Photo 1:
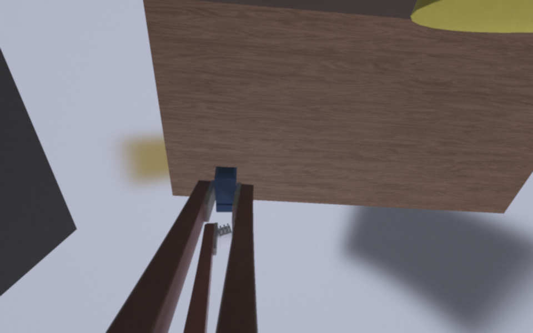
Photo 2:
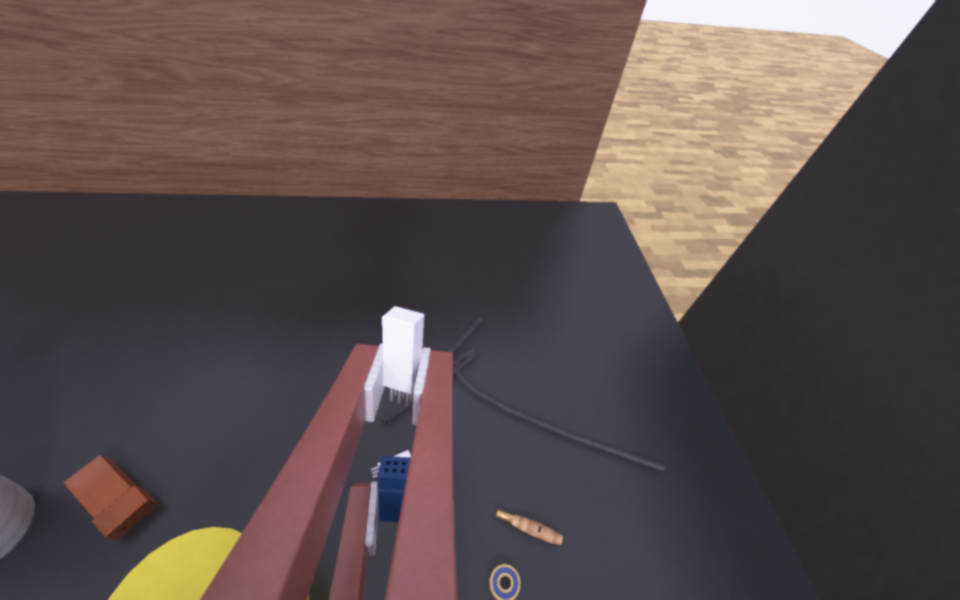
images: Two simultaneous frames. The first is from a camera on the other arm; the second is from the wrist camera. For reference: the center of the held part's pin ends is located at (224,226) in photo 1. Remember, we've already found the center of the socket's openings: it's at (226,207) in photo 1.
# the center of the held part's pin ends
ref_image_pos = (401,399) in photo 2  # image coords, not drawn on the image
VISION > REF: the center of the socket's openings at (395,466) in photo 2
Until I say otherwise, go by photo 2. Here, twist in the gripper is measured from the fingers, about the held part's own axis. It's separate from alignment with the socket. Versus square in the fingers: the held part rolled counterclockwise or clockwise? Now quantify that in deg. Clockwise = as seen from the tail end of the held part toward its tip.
Clockwise, 18°
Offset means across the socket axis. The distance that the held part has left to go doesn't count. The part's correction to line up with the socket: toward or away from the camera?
Toward
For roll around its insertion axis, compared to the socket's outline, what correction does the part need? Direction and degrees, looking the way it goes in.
Counterclockwise 19°
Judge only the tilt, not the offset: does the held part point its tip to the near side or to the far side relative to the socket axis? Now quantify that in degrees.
Near side, 6°
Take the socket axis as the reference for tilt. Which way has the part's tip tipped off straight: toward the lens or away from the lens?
Toward the lens, by 6°.
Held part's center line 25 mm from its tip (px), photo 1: (225,241)
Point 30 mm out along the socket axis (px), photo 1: (226,234)
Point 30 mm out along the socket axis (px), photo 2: (394,403)
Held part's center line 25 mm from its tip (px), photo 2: (403,326)
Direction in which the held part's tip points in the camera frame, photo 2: [-0.12, 0.88, 0.46]
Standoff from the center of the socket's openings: 27.1 mm
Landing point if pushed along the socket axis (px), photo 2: (401,455)
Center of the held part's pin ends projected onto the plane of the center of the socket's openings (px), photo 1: (224,201)
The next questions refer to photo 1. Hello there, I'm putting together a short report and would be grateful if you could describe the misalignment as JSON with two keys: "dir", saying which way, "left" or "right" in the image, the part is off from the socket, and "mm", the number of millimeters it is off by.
{"dir": "left", "mm": 1.0}
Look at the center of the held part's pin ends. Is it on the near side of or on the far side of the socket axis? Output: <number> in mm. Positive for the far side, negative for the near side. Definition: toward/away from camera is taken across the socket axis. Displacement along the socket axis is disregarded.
4.2
